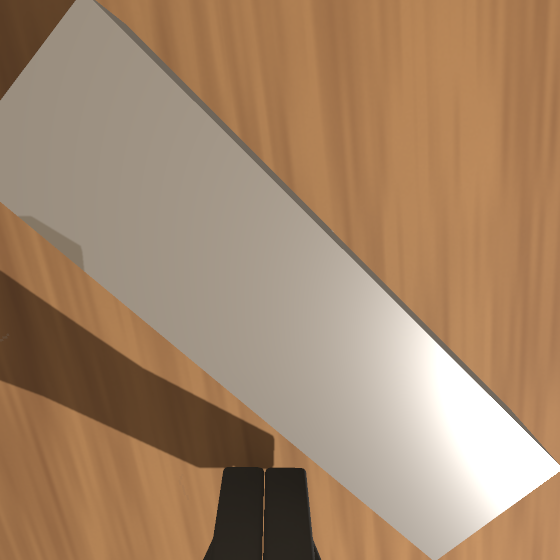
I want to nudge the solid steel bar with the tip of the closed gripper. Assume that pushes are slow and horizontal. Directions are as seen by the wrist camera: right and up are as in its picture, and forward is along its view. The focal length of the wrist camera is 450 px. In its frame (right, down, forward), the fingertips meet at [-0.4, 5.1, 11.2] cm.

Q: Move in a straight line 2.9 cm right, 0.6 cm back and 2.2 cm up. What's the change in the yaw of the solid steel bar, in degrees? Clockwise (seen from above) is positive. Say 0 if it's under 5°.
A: -20
